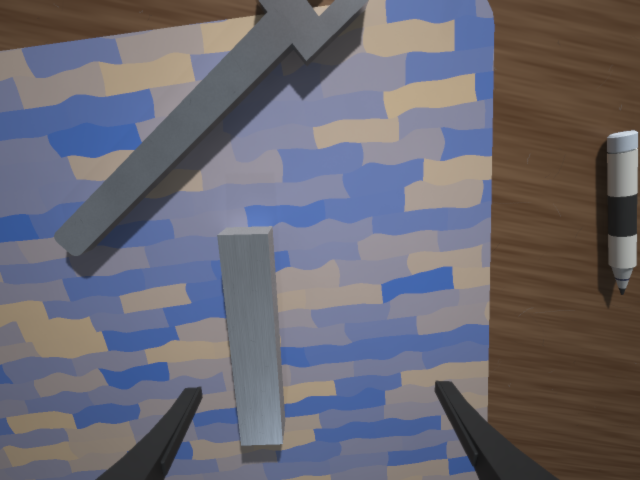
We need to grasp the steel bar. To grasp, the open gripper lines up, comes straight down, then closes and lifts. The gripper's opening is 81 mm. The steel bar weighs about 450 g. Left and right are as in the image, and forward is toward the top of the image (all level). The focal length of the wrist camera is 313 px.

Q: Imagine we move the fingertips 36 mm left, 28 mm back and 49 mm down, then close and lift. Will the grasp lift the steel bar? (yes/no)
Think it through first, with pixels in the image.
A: Open fingertips: (169, 369) and (325, 365)
Their height above the table: 28 mm
Way in: clear.
Between the pads: nothing. They close 10 mm short of it.
Answer: no
